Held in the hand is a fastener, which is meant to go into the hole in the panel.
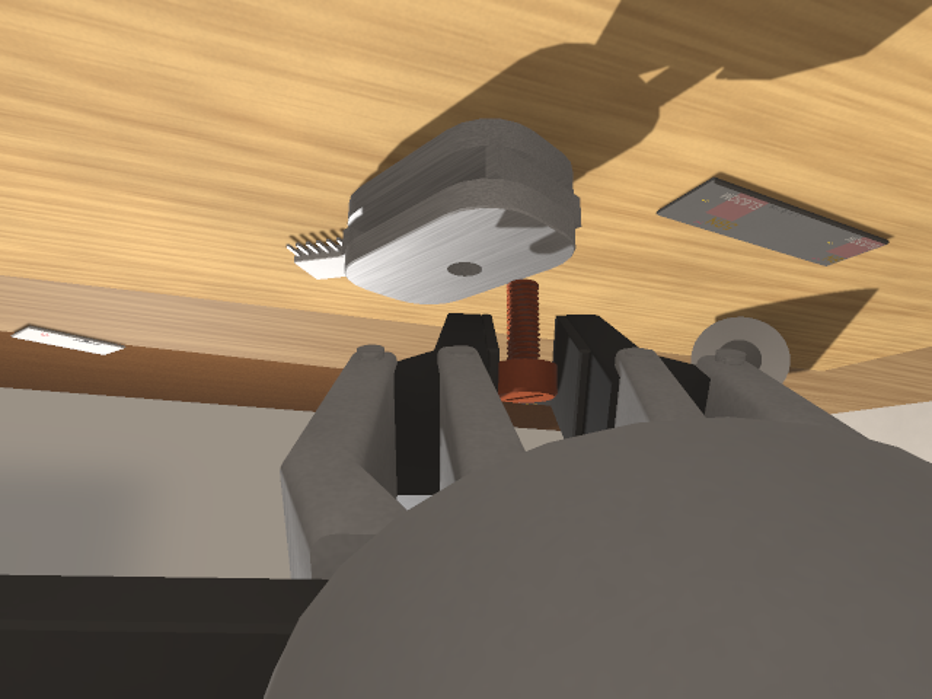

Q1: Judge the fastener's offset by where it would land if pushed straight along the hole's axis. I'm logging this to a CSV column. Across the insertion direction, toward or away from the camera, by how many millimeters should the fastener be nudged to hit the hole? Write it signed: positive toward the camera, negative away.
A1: -5.8

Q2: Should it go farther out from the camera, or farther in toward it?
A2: Farther out from the camera, 5.8 mm.

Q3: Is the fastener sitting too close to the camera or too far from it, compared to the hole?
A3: Too close

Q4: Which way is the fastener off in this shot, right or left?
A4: It's off to the right.
